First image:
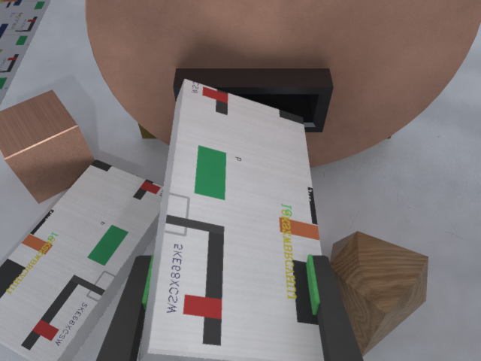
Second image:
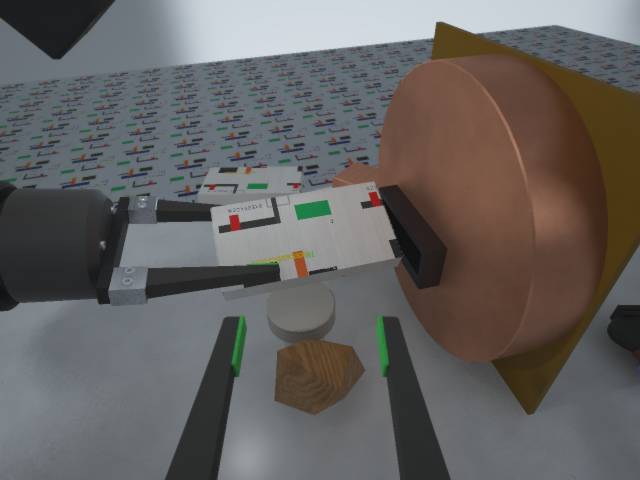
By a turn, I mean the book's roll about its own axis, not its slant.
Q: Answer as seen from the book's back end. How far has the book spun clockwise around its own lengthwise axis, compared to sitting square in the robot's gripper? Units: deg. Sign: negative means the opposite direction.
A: 23
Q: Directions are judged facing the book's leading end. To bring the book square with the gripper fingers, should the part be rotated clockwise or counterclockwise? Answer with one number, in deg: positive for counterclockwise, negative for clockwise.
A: -23
